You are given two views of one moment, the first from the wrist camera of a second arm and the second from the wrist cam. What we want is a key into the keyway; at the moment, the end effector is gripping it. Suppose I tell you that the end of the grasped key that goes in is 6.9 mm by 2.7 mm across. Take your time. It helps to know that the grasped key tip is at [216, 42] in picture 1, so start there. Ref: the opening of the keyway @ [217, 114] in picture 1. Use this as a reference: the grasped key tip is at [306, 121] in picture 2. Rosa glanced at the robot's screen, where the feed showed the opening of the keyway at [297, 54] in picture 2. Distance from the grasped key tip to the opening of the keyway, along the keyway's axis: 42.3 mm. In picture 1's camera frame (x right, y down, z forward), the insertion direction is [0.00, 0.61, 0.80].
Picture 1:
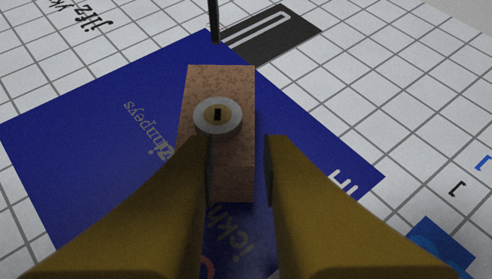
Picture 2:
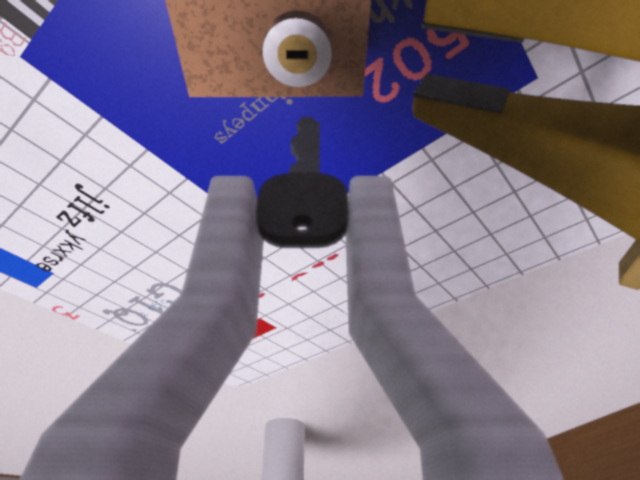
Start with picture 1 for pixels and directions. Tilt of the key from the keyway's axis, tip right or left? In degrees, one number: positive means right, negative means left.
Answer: 0.5
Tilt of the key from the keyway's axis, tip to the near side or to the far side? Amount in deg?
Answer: Near side, 0.3°
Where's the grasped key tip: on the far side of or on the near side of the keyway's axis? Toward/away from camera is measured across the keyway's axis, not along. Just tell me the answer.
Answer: Near side
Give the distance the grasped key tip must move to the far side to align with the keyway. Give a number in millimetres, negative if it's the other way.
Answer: 4.1
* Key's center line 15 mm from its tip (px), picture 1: [213, 3]
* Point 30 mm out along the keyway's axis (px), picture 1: [213, 62]
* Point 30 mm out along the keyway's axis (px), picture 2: [293, 103]
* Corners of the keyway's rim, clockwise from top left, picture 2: [285, 50], [308, 50], [308, 59], [286, 59]
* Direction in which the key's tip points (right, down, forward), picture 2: [0.00, -0.75, 0.66]
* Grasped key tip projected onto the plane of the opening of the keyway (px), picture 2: [309, 47]
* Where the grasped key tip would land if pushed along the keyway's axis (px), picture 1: [222, 121]
